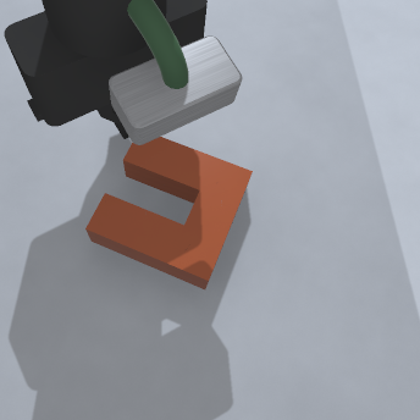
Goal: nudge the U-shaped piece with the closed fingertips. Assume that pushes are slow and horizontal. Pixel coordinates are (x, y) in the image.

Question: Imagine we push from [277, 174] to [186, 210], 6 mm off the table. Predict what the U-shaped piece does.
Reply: It slides along with almost no turn.
